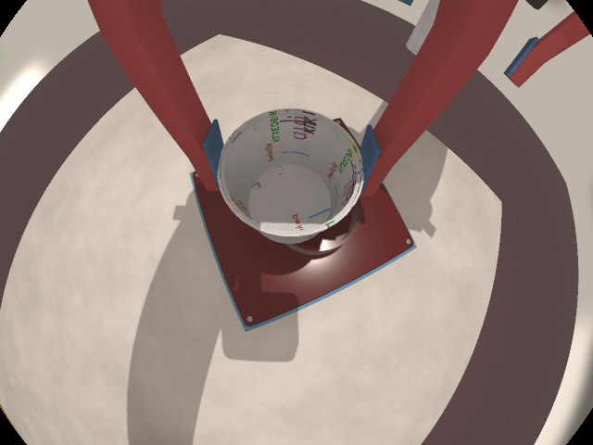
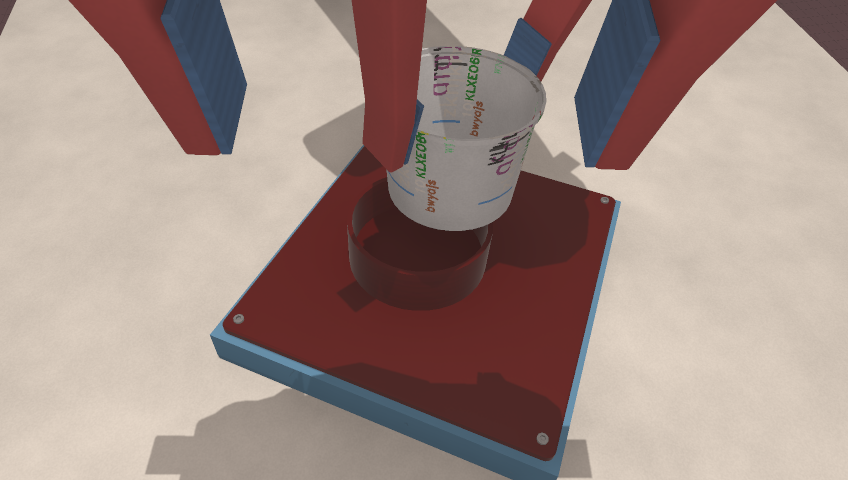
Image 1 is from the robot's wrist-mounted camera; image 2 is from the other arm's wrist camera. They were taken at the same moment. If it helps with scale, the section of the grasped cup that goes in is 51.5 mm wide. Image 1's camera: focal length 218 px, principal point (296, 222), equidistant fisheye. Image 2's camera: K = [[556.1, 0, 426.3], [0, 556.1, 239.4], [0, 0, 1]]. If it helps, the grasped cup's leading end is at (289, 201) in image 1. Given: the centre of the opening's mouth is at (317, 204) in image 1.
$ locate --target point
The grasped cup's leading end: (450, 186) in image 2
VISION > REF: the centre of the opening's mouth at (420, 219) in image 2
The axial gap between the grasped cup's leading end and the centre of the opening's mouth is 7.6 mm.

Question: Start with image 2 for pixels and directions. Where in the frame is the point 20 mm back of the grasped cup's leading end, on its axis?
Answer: (454, 147)
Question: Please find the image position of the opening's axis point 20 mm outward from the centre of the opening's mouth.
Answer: (423, 182)
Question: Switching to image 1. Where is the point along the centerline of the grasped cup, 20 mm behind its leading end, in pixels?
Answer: (290, 187)
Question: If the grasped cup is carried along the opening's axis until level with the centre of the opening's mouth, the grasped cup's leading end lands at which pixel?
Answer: (289, 205)
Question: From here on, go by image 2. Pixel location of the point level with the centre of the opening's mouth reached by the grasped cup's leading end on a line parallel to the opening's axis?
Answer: (448, 199)
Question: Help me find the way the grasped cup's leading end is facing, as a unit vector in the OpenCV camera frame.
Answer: [-0.05, 0.68, 0.73]
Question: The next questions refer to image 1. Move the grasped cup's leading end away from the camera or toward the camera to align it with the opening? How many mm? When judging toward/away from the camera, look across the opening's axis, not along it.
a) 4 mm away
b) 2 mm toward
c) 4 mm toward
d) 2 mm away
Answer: a
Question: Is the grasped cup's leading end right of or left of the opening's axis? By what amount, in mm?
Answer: 17 mm left
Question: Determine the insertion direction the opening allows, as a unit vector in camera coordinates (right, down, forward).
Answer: [-0.03, 0.26, 0.97]
